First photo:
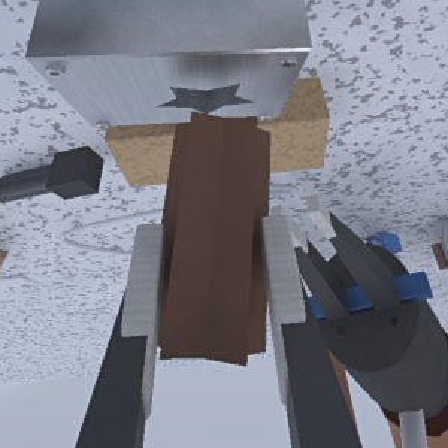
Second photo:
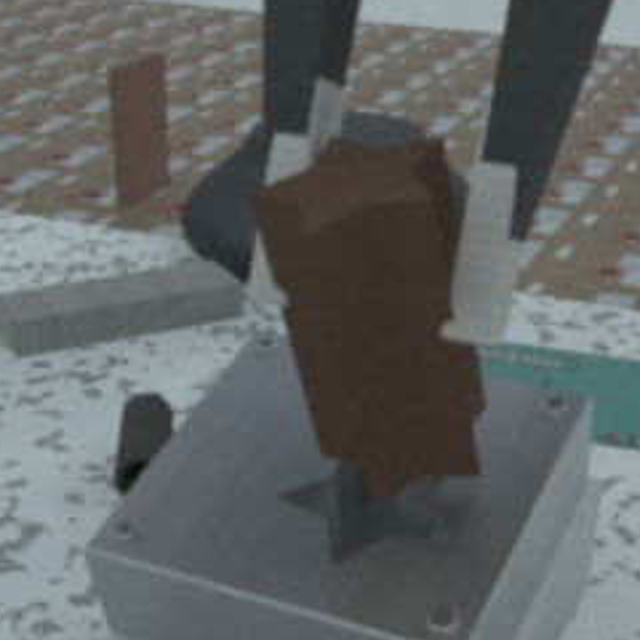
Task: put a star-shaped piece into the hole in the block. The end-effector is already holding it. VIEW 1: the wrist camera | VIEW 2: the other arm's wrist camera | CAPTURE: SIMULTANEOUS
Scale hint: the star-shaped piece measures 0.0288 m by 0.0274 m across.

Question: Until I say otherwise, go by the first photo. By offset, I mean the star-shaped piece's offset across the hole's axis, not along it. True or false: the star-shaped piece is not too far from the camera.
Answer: True
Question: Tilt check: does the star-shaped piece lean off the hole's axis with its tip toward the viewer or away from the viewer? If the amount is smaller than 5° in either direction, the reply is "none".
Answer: none
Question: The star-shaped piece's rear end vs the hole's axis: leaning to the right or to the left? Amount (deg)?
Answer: left, 7°
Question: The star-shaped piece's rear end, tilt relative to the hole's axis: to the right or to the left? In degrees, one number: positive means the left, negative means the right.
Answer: 7
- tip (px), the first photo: (223, 124)
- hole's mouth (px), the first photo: (206, 99)
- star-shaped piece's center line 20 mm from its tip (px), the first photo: (216, 204)
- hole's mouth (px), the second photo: (374, 497)
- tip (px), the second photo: (409, 447)
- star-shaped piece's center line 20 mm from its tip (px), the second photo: (388, 347)
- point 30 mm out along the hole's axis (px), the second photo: (360, 355)
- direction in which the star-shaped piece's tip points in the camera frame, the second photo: [0.21, 0.71, 0.67]
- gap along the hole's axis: 8.9 mm
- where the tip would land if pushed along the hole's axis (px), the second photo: (412, 486)
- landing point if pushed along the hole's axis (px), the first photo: (222, 94)
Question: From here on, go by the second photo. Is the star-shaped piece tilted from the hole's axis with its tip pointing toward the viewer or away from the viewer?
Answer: toward
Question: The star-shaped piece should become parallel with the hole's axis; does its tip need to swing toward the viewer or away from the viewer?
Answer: away
